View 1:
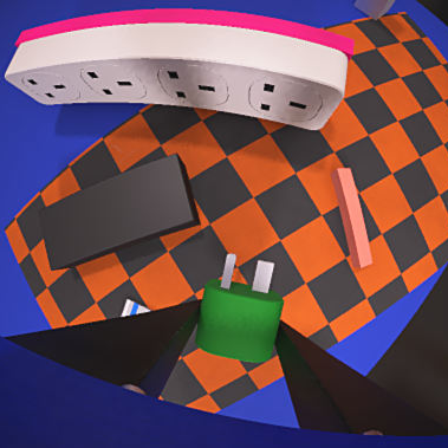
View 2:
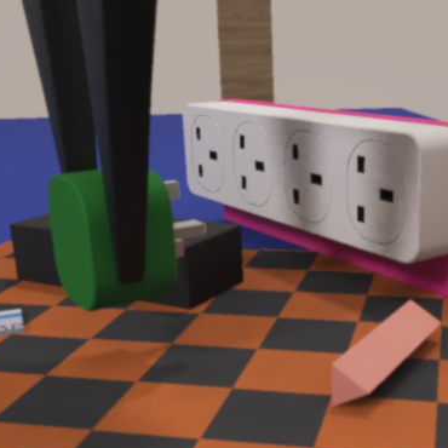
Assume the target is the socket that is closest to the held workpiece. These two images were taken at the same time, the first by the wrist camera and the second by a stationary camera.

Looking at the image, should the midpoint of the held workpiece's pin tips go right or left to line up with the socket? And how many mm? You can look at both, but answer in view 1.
0 mm
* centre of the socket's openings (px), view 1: x=284, y=102
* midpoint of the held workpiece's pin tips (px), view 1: x=251, y=258
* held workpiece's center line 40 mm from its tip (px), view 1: x=235, y=334
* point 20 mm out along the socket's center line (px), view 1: x=277, y=132
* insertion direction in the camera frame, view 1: [0.21, -0.97, -0.11]
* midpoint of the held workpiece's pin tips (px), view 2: x=191, y=223
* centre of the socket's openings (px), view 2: x=374, y=192
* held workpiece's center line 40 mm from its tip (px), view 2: x=84, y=241
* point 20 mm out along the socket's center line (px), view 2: x=337, y=198
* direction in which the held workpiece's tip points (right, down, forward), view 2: [0.81, -0.20, 0.55]
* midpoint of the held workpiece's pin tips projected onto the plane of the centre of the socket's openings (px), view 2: x=374, y=193
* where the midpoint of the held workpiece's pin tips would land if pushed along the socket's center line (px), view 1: x=284, y=102
